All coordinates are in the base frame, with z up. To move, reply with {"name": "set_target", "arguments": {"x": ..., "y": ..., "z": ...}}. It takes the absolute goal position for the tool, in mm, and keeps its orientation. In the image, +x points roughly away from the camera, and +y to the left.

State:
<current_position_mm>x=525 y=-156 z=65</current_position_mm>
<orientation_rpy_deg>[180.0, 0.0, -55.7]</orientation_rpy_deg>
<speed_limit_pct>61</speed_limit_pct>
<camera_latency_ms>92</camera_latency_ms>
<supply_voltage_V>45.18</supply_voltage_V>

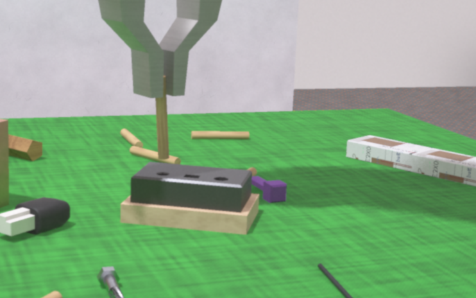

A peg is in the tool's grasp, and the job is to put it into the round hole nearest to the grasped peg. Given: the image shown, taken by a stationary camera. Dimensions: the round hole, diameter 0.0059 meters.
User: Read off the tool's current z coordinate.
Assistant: 65 mm
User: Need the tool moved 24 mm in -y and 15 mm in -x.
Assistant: {"name": "set_target", "arguments": {"x": 510, "y": -180, "z": 65}}
